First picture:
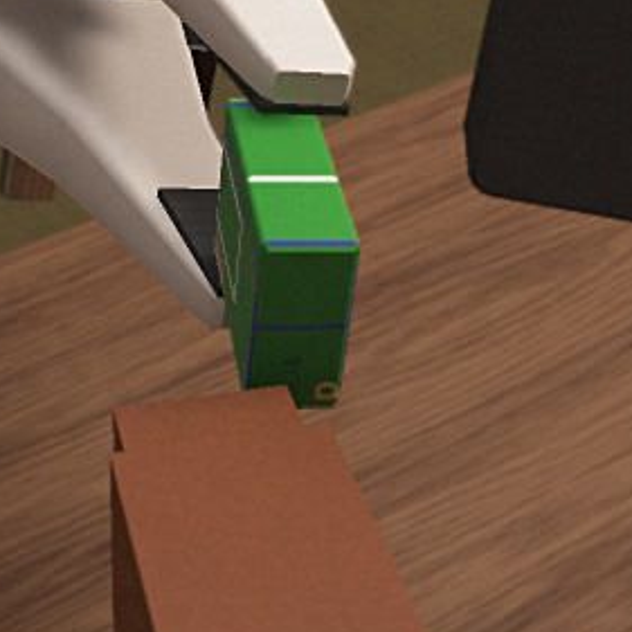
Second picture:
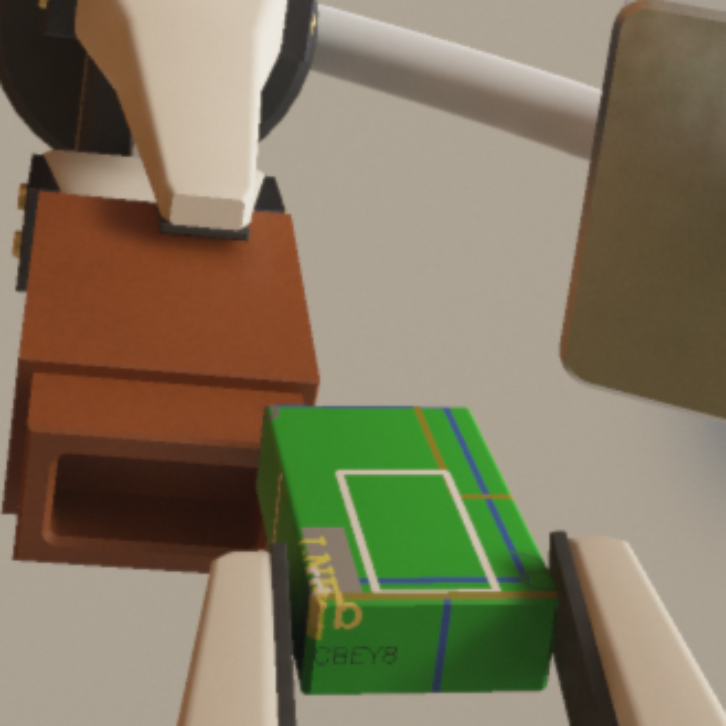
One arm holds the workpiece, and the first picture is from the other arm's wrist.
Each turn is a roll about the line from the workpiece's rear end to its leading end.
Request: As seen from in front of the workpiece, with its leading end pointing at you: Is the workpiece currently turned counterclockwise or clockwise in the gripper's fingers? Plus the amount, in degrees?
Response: 8° counterclockwise
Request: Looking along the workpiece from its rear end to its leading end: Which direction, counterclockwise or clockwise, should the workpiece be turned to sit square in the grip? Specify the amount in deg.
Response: 8° counterclockwise
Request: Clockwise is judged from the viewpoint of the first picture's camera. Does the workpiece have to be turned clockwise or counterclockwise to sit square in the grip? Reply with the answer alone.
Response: clockwise
